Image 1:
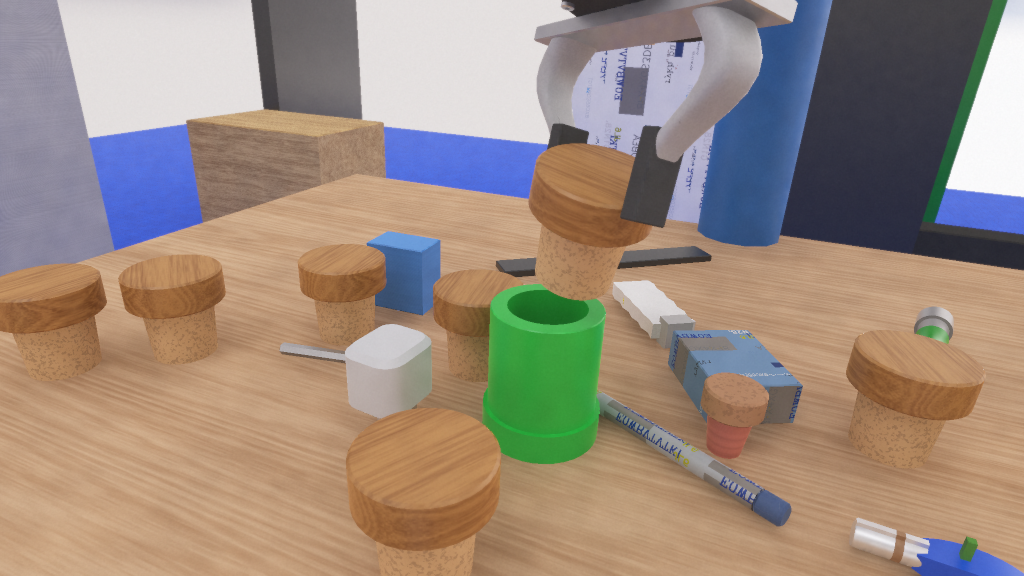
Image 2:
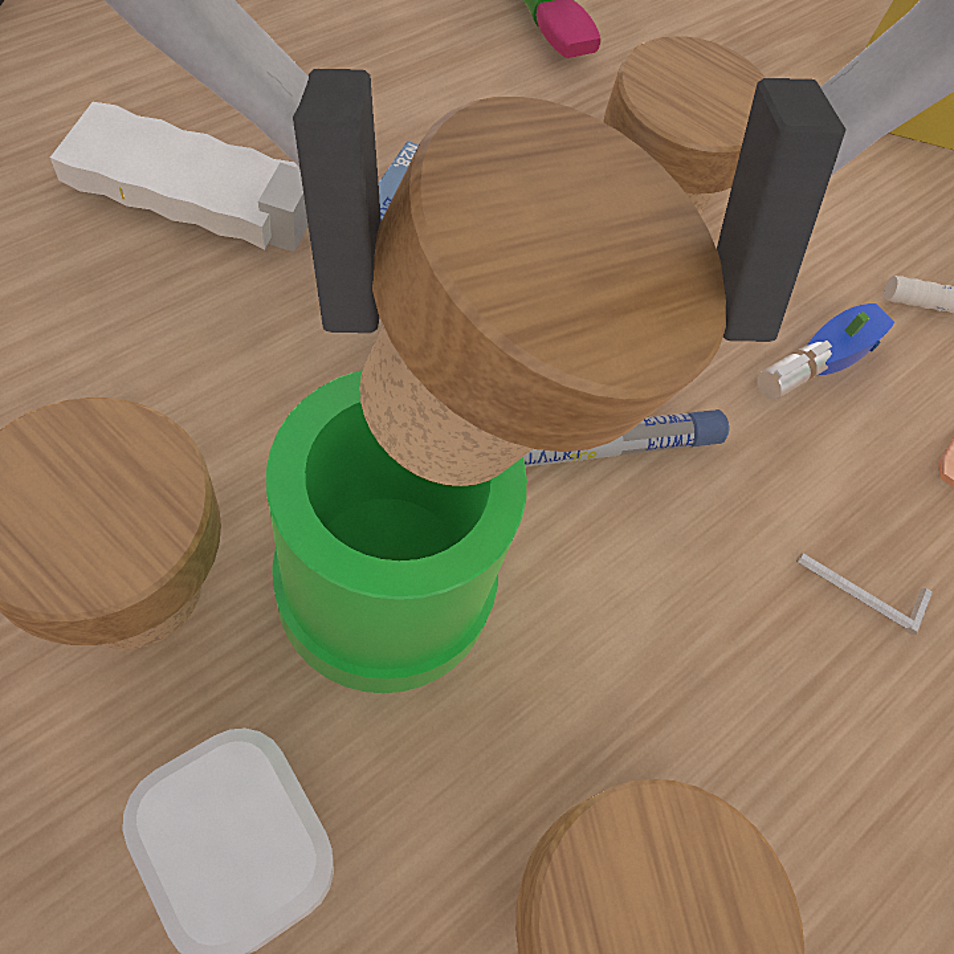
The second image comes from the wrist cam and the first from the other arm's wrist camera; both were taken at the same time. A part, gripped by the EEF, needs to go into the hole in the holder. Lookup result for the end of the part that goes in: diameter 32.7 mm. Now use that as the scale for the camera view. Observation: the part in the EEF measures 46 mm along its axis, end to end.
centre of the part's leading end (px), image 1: [572, 275]
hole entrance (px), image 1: [547, 306]

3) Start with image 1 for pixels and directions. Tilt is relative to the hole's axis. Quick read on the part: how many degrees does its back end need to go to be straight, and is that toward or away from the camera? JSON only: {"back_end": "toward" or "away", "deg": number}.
{"back_end": "away", "deg": 14}

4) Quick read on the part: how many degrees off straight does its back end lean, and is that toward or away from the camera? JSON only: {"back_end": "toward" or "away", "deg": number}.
{"back_end": "toward", "deg": 14}
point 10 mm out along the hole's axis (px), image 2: [402, 447]
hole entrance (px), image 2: [399, 474]
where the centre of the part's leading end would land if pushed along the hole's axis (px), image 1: [569, 310]
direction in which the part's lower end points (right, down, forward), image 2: [-0.41, 0.40, 0.82]
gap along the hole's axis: 15.0 mm
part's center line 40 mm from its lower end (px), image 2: [561, 261]

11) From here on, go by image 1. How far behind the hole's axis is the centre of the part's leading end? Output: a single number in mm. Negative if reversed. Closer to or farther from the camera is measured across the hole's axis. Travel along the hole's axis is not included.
-2.0
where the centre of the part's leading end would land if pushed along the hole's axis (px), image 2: [436, 447]
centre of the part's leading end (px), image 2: [445, 404]
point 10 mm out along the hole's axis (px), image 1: [549, 283]
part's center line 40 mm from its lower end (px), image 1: [596, 186]

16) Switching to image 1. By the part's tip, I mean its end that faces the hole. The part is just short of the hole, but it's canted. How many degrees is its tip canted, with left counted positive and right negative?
+8°

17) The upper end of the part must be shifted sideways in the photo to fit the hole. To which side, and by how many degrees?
Left, 8°
